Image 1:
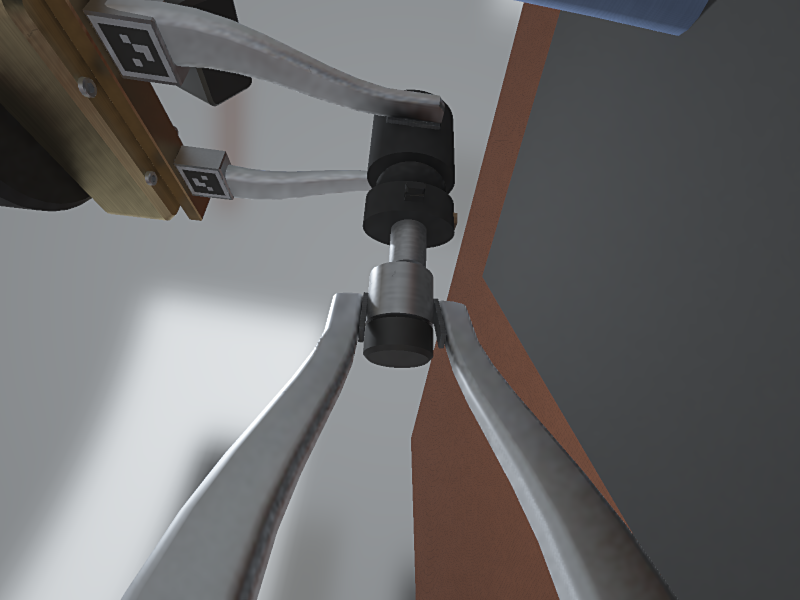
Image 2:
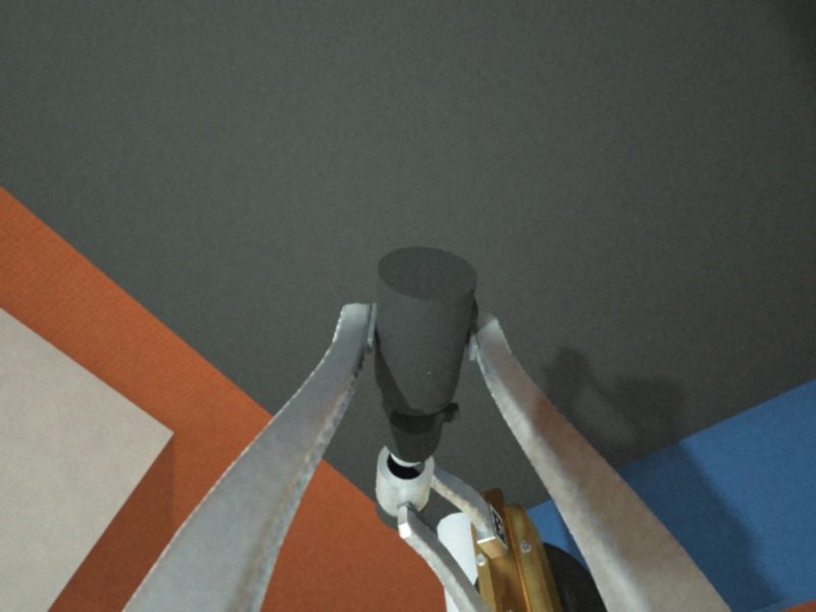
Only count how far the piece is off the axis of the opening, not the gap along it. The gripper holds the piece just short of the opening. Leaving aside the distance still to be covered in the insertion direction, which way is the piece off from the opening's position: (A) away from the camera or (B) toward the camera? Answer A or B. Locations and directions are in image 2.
A
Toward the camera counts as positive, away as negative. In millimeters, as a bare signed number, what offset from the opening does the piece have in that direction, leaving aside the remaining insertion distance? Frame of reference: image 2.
-1.5
